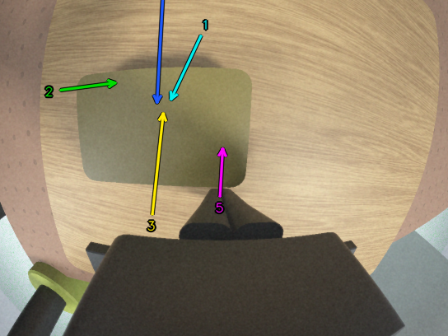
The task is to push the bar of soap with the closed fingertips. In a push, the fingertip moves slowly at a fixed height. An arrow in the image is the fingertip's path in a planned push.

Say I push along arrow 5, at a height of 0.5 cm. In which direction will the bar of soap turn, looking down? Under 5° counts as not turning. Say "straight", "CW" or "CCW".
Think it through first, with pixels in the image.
The push goes from (220, 196) to (222, 148).
In the image, it goes mostly up.
The center of mass is at (161, 125).
The push's line passes right of the center of mass.
Pushing up, right of the center of mass, turns it counterclockwise.
Answer: CCW
